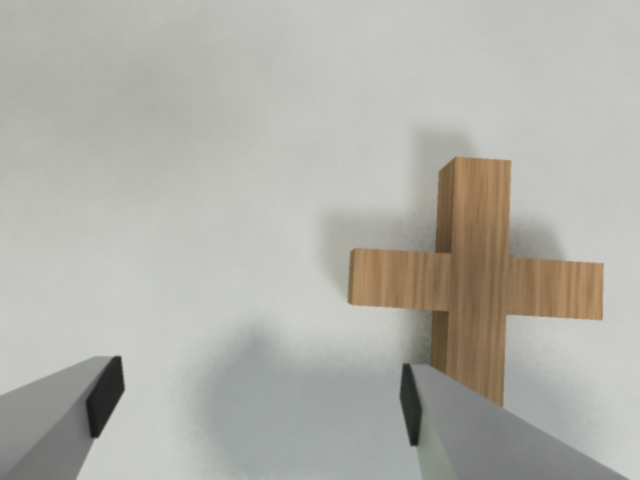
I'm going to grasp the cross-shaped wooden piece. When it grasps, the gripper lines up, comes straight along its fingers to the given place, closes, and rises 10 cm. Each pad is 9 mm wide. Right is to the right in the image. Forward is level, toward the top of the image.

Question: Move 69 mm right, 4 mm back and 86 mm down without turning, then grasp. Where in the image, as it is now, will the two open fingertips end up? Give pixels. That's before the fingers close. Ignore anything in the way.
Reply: (387, 345) and (545, 349)

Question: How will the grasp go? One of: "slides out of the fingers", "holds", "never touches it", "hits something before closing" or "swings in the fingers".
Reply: holds

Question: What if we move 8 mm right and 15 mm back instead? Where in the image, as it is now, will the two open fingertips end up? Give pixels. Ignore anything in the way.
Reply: (157, 442) and (436, 448)

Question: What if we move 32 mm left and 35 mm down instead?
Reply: (51, 351) and (266, 357)

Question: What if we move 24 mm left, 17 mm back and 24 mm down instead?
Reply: (59, 424) and (293, 430)

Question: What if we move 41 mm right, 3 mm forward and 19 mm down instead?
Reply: (312, 349) and (547, 355)

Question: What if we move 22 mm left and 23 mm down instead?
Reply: (70, 357) and (301, 363)

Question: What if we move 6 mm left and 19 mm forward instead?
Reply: (99, 282) and (373, 290)

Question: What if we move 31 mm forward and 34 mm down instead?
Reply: (169, 242) and (379, 248)

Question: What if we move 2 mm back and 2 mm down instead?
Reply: (126, 379) and (398, 387)
